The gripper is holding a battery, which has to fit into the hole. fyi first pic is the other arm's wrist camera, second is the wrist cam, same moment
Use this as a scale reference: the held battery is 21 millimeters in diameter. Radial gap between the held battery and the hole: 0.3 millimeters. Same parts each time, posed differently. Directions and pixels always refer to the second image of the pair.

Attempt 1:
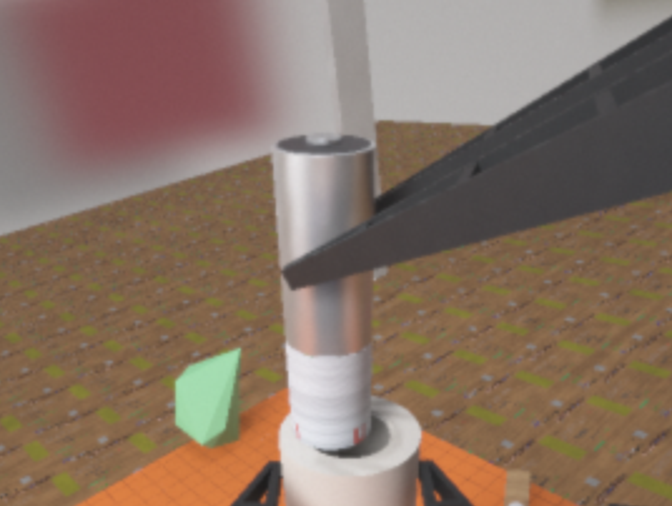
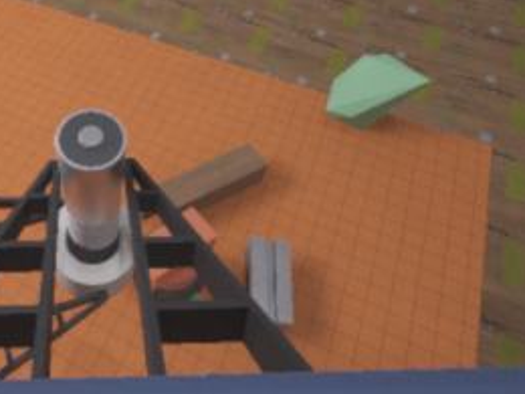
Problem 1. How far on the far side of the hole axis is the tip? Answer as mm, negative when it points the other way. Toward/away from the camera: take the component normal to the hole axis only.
5.3
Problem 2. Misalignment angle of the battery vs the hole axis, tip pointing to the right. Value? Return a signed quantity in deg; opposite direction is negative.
0.4
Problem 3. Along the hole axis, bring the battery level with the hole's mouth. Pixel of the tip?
(93, 225)

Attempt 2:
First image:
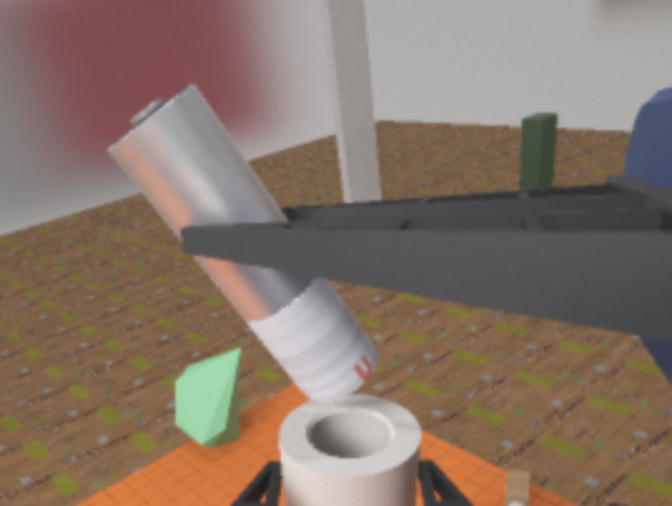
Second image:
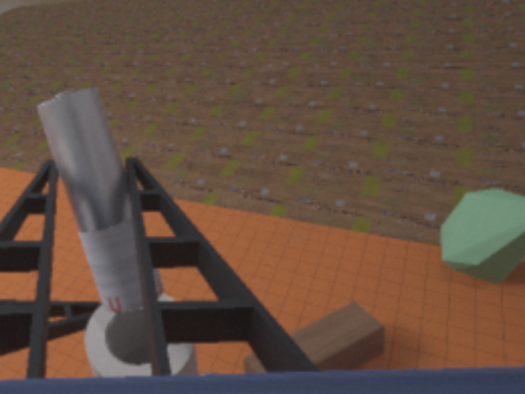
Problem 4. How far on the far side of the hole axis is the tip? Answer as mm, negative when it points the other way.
1.7
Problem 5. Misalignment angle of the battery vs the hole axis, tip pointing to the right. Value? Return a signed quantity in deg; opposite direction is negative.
6.6
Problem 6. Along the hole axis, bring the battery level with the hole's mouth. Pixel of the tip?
(140, 329)

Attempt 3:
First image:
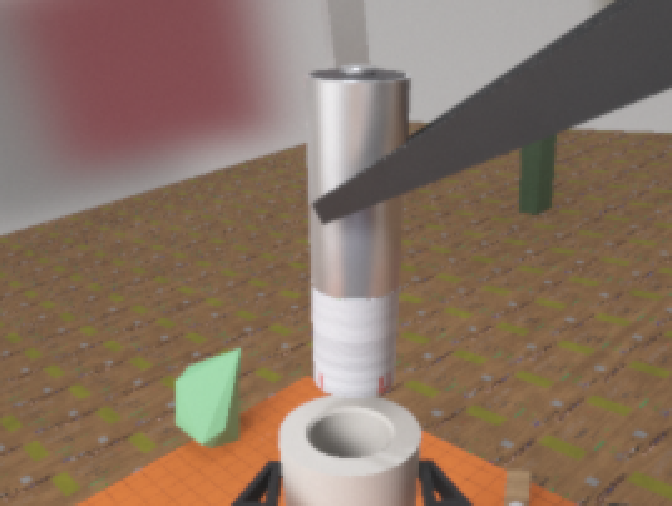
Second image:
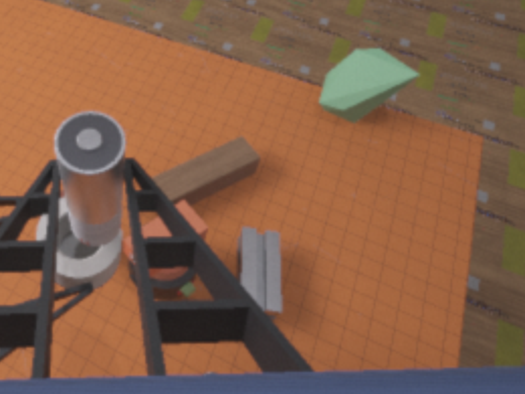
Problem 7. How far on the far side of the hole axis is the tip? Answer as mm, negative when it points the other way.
0.4
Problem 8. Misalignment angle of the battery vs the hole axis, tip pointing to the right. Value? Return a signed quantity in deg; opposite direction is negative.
0.7
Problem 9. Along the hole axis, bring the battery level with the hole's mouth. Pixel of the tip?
(96, 231)
